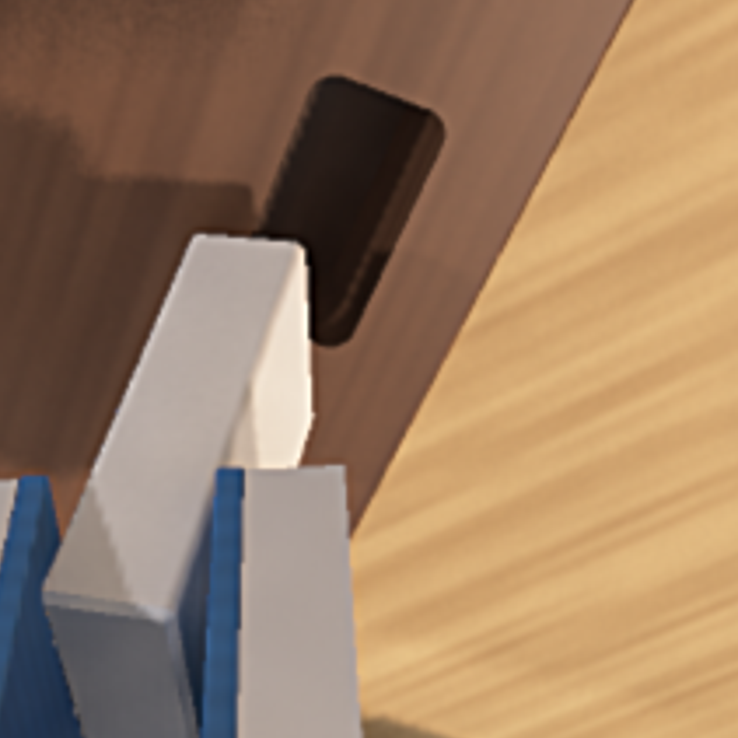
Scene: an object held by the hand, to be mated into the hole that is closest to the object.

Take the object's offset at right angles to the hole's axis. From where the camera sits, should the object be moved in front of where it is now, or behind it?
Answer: in front

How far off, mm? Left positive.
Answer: 6.2 mm

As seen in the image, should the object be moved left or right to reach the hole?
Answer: Right

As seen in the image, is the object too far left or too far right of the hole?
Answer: Too far left

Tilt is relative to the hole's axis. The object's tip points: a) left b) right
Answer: b

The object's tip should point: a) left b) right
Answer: a

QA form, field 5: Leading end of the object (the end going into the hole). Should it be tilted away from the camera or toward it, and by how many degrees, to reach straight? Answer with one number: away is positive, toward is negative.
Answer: 9°

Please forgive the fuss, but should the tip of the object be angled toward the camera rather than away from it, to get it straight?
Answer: No

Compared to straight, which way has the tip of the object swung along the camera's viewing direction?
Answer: Toward the camera

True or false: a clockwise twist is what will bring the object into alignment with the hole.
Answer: True
